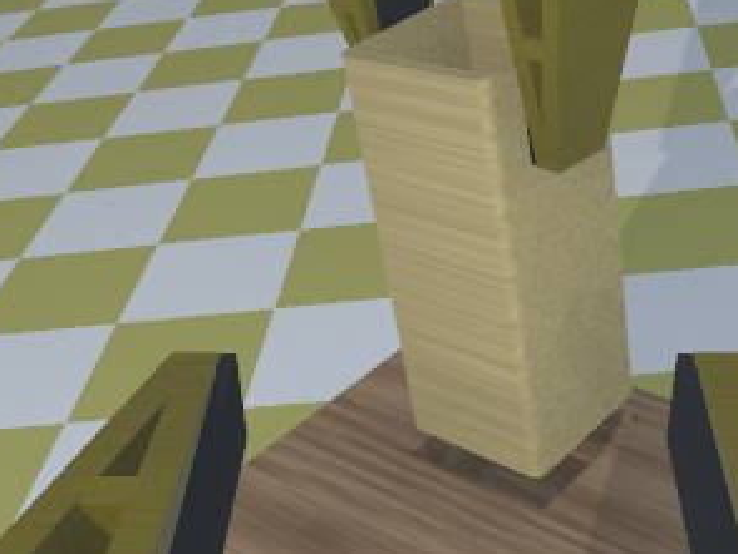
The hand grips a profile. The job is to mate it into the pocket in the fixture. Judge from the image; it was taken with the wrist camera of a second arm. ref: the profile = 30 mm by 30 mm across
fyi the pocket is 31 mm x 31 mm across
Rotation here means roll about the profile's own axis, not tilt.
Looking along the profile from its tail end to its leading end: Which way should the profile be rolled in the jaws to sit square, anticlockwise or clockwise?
Clockwise
